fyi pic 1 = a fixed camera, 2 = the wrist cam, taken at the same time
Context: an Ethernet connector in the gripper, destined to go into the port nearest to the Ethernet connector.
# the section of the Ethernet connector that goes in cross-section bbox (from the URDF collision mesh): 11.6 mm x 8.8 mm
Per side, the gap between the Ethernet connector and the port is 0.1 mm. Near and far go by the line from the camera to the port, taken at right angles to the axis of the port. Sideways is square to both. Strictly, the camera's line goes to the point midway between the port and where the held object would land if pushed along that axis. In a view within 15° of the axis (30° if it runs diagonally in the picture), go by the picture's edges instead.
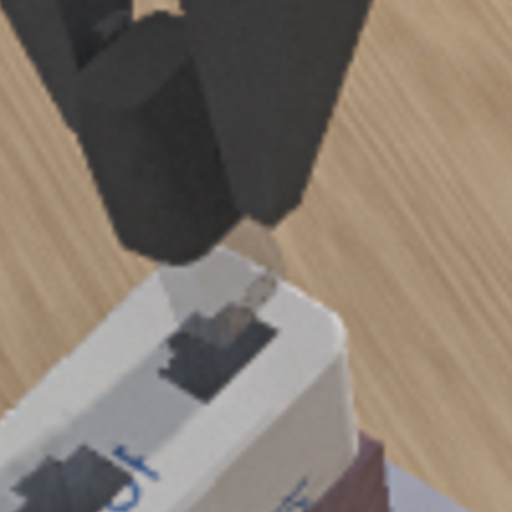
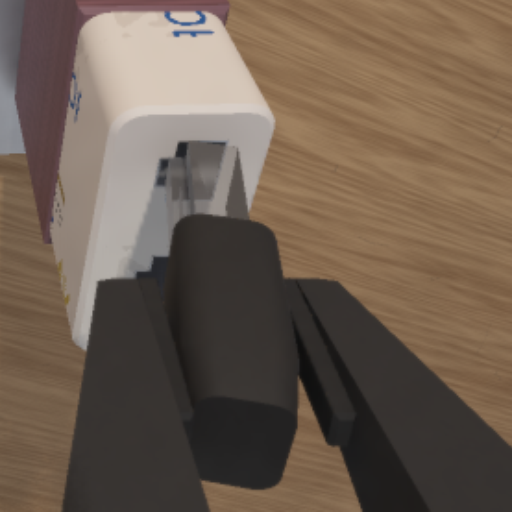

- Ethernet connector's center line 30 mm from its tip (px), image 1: [160, 109]
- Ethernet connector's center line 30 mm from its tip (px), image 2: [230, 377]
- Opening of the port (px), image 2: [195, 171]
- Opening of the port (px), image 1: [218, 352]
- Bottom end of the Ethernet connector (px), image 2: [207, 173]

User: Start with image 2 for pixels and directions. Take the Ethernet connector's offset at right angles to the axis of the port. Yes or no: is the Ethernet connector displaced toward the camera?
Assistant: Yes

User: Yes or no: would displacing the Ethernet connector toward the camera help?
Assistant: No

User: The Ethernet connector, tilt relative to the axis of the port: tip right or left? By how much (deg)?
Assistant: Right, 13°

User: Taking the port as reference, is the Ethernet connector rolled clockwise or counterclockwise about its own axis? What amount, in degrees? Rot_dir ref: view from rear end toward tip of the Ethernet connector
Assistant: Counterclockwise, 2°
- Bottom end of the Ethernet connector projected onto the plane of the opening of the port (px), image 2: [198, 152]

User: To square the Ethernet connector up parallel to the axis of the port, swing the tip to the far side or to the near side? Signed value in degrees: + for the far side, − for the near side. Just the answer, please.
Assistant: -7

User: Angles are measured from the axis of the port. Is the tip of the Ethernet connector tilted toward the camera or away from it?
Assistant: away
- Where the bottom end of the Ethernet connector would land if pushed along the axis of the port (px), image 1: [238, 327]

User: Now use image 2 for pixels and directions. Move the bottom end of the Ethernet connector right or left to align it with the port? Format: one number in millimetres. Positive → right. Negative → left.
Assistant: -1.4
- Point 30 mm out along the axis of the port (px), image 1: [191, 185]
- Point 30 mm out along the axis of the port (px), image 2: [278, 372]
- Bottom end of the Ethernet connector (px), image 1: [235, 306]
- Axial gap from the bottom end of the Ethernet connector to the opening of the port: 3.9 mm

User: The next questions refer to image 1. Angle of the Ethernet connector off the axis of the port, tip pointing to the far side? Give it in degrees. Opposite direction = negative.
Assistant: -11

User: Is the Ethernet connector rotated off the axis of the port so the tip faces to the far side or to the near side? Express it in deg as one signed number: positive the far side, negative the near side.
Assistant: -11
